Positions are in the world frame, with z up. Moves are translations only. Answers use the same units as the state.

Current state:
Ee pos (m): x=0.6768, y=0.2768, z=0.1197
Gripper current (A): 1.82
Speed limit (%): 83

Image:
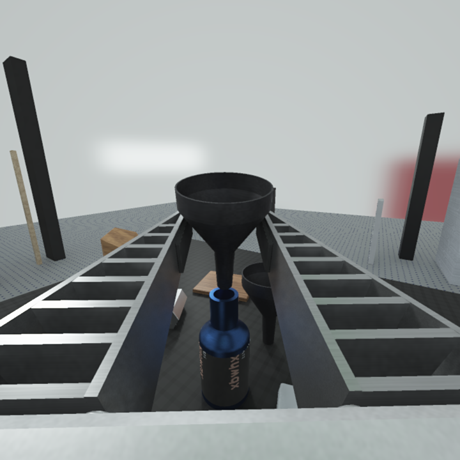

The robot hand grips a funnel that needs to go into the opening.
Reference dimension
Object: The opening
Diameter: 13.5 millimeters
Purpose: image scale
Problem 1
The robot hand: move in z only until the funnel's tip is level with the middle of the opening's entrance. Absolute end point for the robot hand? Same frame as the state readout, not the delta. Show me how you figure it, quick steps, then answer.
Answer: Now at x=0.6768, y=0.2768, z=0.1197
Move by x=0.0000, y=0.0000, z=-0.0035
x: 0.6768 + 0.0000 = 0.6768
y: 0.2768 + 0.0000 = 0.2768
z: 0.1197 - 0.0035 = 0.1162
Answer: x=0.6768, y=0.2768, z=0.1162
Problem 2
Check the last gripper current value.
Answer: 1.82 A
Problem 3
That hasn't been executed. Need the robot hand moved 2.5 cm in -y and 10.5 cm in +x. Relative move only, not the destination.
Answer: x=0.1050, y=-0.0250, z=0.0000
